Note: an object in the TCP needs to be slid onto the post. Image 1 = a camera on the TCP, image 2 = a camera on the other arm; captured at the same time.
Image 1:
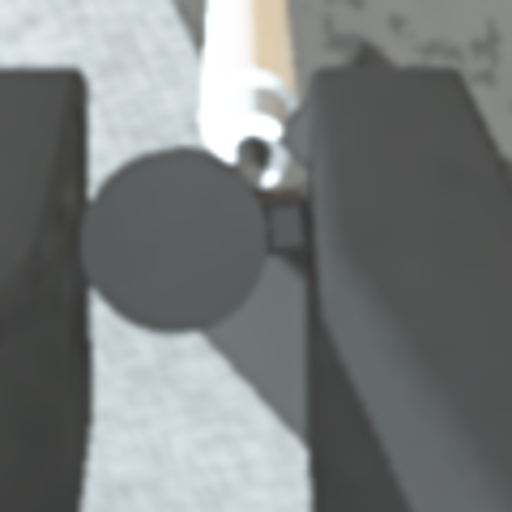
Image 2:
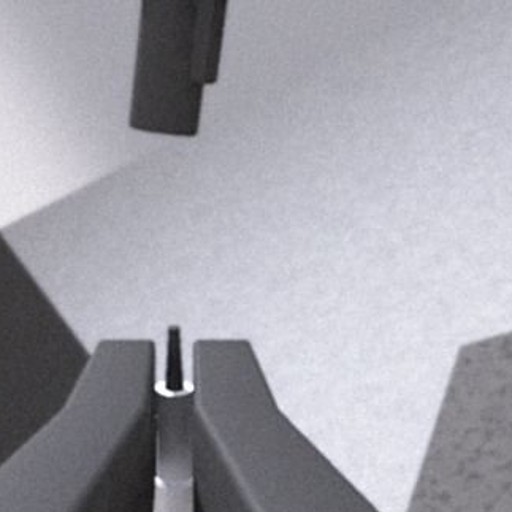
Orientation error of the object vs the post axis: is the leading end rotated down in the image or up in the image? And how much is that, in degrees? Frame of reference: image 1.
10° down
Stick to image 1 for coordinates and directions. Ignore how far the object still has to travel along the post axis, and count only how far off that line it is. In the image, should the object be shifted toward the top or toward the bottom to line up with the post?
Toward the bottom
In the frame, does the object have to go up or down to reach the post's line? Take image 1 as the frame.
It has to go down in the frame.
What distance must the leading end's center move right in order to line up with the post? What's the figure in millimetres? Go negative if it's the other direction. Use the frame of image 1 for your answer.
+4.4
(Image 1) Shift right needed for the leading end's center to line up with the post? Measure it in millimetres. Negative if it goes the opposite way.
+4.4
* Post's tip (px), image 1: (252, 176)
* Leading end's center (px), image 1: (185, 221)
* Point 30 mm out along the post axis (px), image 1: (255, 267)
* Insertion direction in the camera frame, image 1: [0.01, -0.22, 0.98]
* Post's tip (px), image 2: (174, 327)
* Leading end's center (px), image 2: (162, 131)
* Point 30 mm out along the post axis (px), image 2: (172, 113)
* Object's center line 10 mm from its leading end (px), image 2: (171, 54)
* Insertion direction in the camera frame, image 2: [0.00, 0.89, 0.45]
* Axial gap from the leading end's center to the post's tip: 26.7 mm
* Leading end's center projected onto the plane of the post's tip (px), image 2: (164, 315)
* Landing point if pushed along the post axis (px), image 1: (191, 145)
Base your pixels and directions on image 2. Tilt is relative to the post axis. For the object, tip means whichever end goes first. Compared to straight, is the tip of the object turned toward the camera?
Yes
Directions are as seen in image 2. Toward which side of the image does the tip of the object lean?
Left
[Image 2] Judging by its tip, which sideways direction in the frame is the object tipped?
Left
